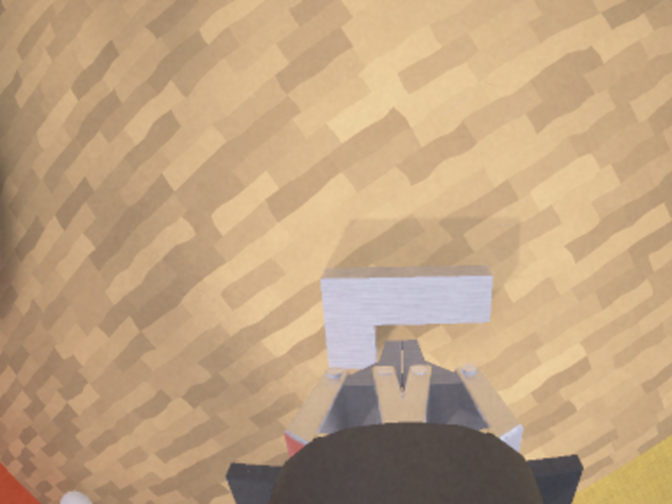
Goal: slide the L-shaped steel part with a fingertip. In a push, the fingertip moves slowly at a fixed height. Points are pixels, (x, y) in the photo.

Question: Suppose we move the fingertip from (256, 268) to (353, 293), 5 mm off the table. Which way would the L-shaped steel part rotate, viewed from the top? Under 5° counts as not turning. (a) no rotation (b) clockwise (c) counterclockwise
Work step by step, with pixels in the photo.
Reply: In the photo, it goes mostly right.
The center of mass is at (393, 306).
The push's line passes through the center of mass.
Pushing right, through the center of mass, slides it with almost no turn.
Answer: a
